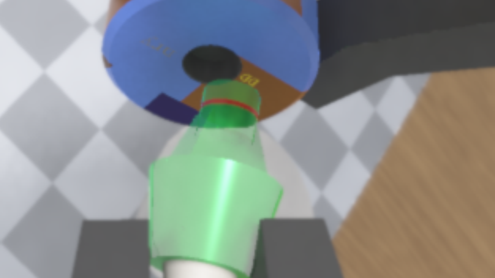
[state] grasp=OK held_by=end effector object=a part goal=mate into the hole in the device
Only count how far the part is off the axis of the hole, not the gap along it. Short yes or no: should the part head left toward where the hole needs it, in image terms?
Yes

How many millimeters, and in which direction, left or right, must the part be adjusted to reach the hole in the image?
4 mm, left

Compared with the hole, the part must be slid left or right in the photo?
Left

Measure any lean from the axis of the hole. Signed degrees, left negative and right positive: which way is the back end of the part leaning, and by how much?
-6.8°

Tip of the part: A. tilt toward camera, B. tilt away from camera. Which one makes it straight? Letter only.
B

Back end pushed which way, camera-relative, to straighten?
Toward the camera.

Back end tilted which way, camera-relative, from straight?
Away from the camera.
